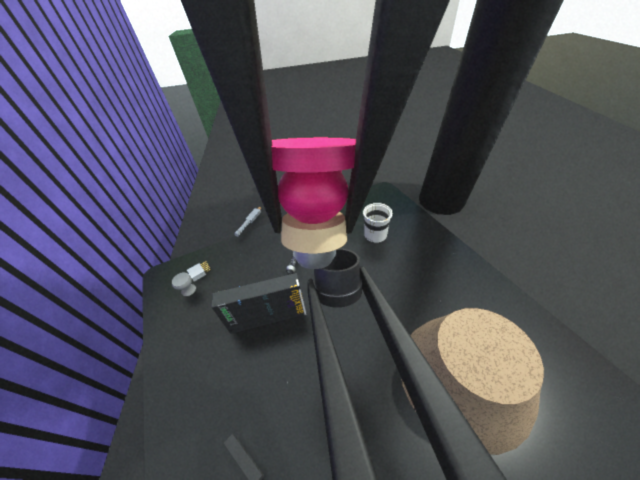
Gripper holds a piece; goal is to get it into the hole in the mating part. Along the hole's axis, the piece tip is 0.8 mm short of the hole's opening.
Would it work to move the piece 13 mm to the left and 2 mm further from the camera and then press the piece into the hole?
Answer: Not yet. That move goes the wrong way. Tilt the piece's rear end 3 degrees to the left, pivoting on its tip. Move the piece 13 mm to the right and 2 mm further from the camera. Then guide it straight in.
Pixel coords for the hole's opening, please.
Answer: [336, 259]
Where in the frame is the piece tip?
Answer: [314, 260]
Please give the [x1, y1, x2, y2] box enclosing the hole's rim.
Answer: [315, 249, 357, 270]
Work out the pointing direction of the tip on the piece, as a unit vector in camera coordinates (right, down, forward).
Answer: [0.01, 0.91, 0.42]
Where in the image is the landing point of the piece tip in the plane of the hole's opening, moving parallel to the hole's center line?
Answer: [314, 261]
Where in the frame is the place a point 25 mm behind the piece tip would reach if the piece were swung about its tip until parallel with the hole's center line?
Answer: [311, 221]
